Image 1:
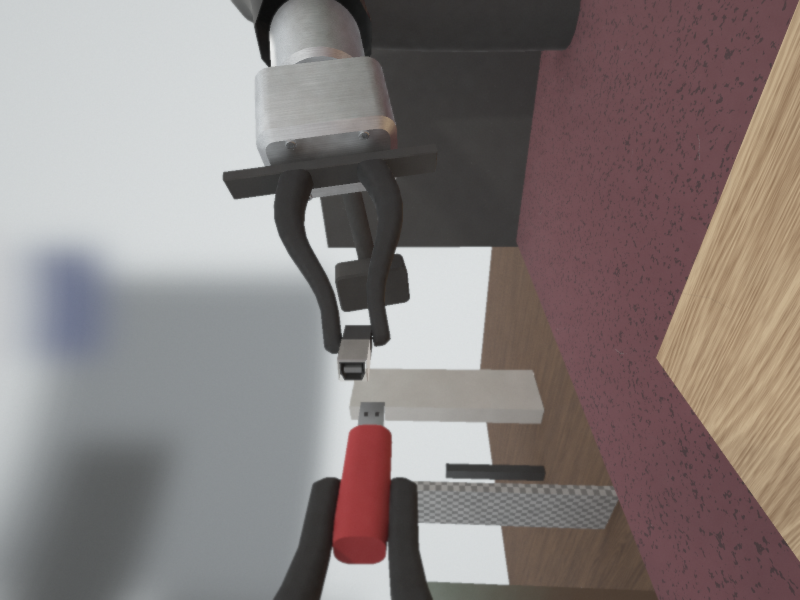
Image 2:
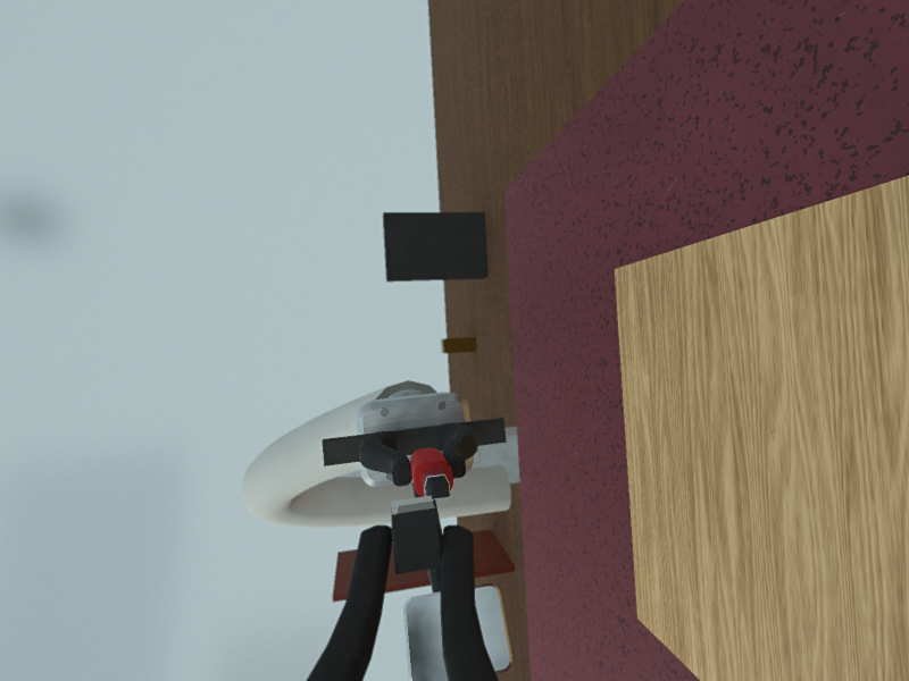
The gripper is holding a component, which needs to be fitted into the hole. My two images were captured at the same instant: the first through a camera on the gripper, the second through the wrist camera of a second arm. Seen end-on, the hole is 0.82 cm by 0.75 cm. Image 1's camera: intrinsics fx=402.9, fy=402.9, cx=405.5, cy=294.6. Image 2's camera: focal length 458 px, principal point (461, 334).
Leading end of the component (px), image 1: (373, 409)
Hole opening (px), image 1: (352, 371)
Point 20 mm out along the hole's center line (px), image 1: (345, 411)
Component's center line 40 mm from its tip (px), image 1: (361, 527)
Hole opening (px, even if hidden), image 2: (413, 517)
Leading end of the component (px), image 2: (437, 487)
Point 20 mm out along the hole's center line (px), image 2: (410, 498)
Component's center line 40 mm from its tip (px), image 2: (427, 464)
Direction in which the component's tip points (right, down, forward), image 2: [0.15, -0.10, -0.98]
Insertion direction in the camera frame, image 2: [0.15, -0.10, -0.98]
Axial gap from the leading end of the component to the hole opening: 16.0 mm
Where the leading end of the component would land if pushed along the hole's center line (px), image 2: (442, 500)
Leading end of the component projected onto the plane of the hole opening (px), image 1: (376, 378)
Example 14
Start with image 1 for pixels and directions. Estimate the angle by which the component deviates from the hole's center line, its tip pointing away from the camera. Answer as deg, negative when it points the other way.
0
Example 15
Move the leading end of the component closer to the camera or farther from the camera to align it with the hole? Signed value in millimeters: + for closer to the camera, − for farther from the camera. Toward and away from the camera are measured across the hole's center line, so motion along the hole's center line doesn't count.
1.9
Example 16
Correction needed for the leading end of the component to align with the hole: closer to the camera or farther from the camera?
Closer
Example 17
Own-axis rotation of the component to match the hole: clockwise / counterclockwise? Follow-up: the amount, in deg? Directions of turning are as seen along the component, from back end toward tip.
0 degrees
